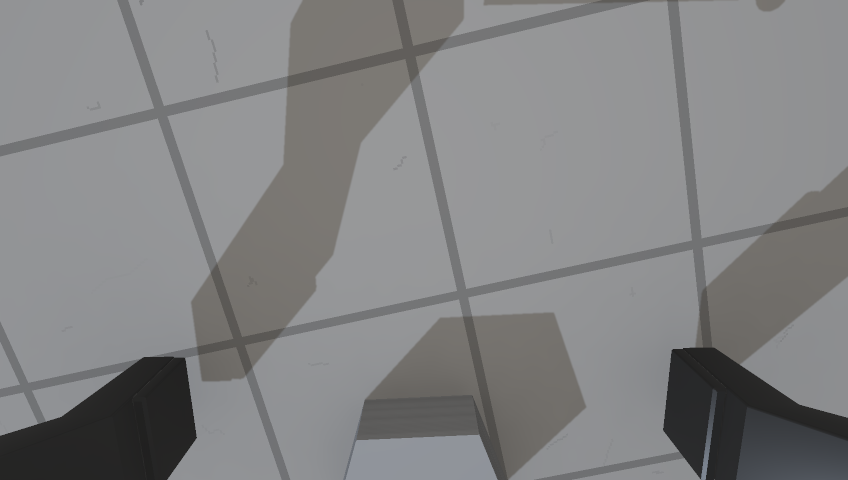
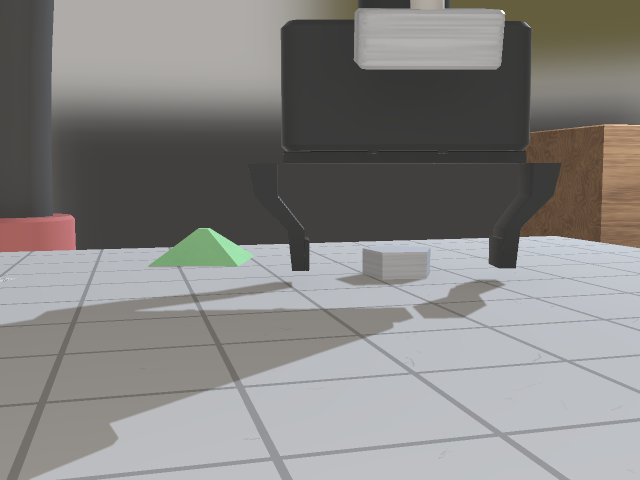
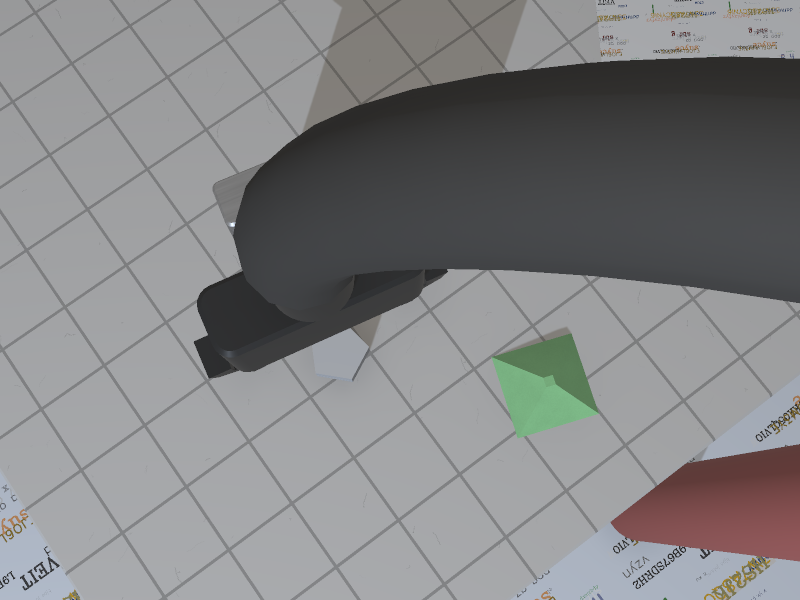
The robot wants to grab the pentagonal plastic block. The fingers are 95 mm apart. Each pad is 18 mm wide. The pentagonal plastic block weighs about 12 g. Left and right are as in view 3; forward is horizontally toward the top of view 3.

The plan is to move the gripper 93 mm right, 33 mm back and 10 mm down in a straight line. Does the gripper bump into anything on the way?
Yes
